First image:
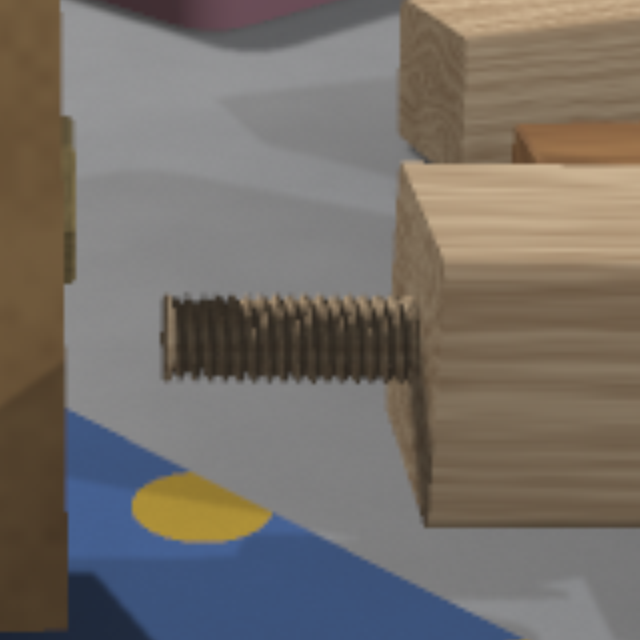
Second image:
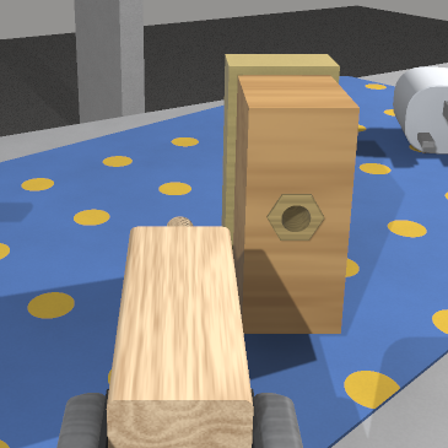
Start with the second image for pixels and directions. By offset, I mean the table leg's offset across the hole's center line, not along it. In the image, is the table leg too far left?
Yes

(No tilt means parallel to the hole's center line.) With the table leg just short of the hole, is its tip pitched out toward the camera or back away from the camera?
Out toward the camera

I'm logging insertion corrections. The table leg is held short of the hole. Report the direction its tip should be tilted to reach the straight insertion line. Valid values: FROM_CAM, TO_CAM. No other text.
FROM_CAM

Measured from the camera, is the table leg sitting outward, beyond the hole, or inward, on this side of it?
Inward
